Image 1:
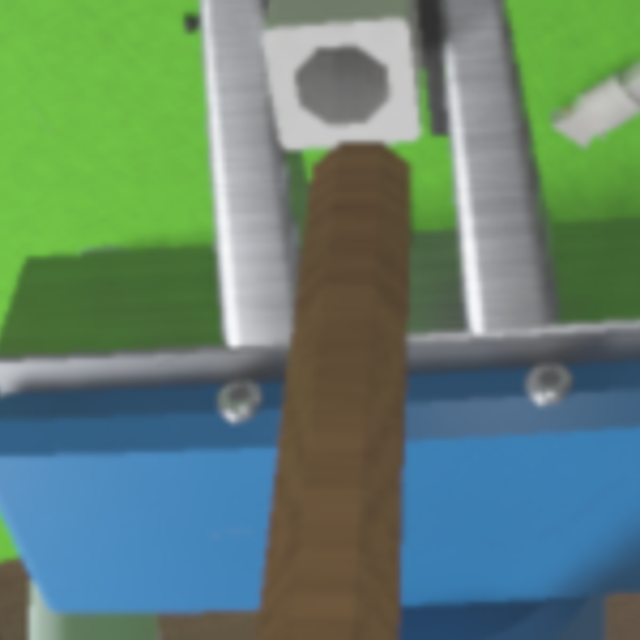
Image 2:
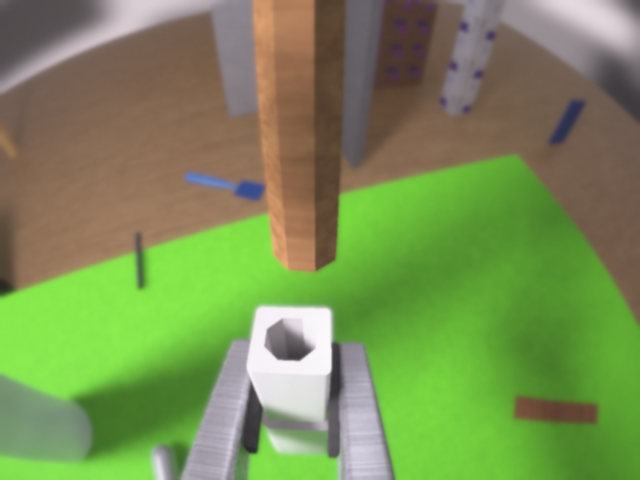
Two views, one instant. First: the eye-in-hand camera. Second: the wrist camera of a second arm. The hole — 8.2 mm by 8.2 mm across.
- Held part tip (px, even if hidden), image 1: [362, 177]
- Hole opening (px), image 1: [342, 86]
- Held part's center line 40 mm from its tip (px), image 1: [331, 608]
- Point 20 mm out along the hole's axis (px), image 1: [326, 227]
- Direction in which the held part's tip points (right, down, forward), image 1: [0.01, -0.64, 0.77]
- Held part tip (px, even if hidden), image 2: [306, 252]
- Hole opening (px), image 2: [290, 338]
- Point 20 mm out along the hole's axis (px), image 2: [279, 241]
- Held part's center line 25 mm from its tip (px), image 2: [301, 35]
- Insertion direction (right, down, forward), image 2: [0.00, 0.77, 0.64]
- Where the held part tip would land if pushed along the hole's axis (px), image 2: [309, 328]
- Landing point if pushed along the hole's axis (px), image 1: [372, 64]

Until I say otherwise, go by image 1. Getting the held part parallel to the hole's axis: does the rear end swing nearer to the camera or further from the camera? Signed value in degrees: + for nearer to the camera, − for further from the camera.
0

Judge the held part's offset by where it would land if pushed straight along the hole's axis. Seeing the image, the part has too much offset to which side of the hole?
The right

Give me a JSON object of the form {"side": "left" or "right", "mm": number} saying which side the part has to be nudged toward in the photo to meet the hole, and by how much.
{"side": "left", "mm": 2.4}

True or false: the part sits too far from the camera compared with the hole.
False

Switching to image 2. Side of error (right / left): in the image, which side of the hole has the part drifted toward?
Right

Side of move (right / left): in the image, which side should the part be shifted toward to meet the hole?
Left
